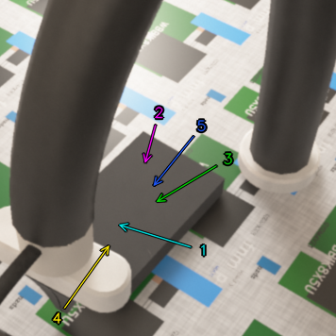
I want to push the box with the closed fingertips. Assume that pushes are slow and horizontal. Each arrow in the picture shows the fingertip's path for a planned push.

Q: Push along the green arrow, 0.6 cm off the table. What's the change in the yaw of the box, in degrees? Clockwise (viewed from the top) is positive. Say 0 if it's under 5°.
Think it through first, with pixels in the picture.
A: The push goes from (216, 165) to (157, 201).
In the picture, it goes mostly left.
The center of mass is at (133, 211).
The push's line passes through the center of mass.
Pushing left, through the center of mass, slides it with almost no turn.
Answer: 0
